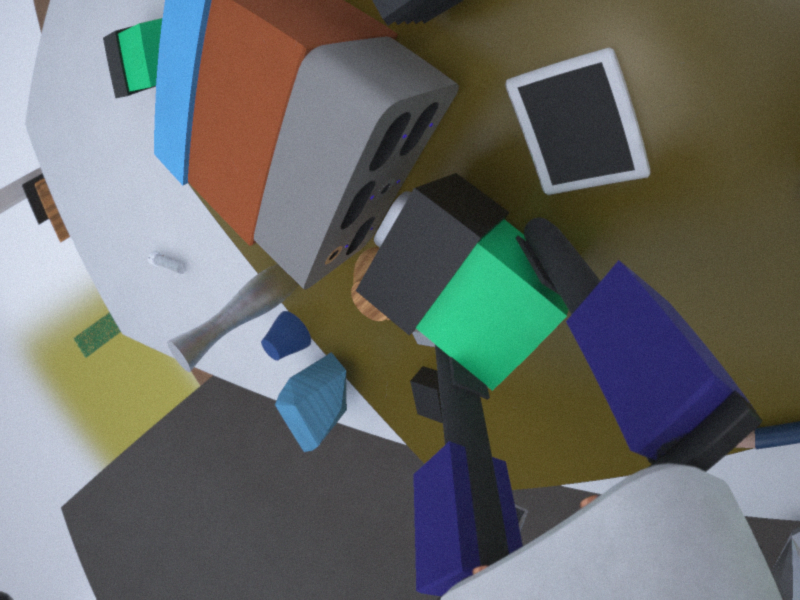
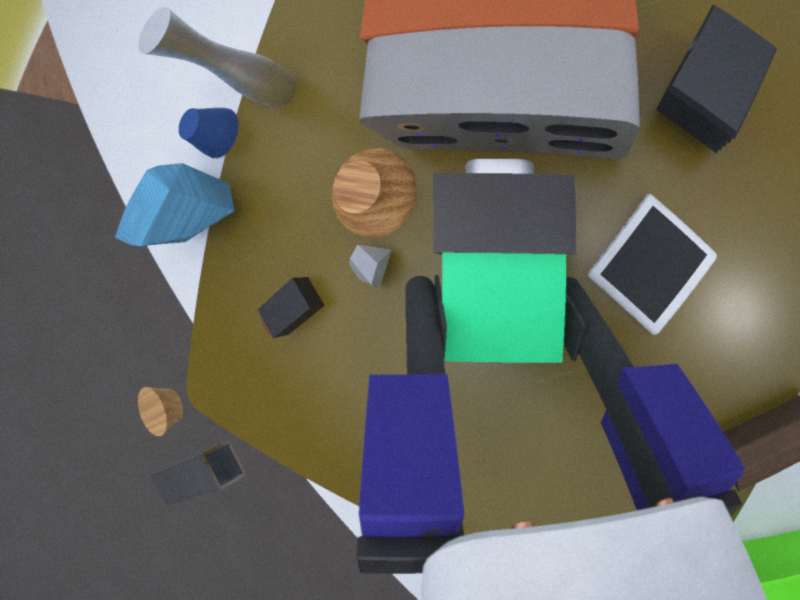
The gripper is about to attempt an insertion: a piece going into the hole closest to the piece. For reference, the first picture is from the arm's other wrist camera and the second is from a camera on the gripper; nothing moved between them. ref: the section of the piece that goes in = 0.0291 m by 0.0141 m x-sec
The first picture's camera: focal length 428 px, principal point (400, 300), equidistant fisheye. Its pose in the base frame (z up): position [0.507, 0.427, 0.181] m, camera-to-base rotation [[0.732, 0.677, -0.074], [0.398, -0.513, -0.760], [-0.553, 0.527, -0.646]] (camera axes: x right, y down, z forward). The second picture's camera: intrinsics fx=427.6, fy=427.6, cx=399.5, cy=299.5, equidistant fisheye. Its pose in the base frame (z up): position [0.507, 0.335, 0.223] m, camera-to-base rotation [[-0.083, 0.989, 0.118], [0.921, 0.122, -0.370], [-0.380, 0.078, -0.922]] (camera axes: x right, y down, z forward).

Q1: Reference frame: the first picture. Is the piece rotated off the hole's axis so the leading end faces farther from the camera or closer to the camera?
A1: farther
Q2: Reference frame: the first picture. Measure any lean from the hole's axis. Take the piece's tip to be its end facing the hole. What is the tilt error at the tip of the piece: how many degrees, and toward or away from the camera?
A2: 3.3° away from the camera
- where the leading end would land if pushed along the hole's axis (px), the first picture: (368, 196)
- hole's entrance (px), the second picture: (493, 127)
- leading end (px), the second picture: (499, 162)
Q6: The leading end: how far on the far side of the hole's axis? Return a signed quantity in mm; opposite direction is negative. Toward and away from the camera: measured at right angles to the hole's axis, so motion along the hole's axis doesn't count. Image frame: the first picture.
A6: 2.8
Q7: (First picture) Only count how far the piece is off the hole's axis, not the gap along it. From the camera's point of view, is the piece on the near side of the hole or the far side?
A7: The far side.
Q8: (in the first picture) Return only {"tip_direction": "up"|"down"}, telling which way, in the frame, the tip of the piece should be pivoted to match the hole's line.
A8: {"tip_direction": "up"}
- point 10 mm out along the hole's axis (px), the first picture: (374, 220)
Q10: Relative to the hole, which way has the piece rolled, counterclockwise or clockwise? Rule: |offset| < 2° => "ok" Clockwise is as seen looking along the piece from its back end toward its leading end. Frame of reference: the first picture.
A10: clockwise
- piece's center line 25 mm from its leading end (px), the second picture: (501, 220)
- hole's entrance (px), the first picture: (357, 205)
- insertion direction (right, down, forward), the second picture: [0.08, -0.99, -0.12]
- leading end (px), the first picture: (390, 216)
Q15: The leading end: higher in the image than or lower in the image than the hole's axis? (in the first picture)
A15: higher
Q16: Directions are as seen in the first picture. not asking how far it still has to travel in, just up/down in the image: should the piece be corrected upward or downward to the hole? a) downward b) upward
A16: a
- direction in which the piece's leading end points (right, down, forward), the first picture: [-0.77, -0.63, 0.14]
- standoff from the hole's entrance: 13.9 mm
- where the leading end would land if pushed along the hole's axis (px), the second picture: (501, 131)
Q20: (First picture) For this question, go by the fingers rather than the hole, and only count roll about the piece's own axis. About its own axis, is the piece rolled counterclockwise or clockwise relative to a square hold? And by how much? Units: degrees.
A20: 9.0° counterclockwise
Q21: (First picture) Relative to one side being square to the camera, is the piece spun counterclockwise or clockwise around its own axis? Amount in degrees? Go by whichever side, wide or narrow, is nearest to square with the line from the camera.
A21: 27.8° counterclockwise
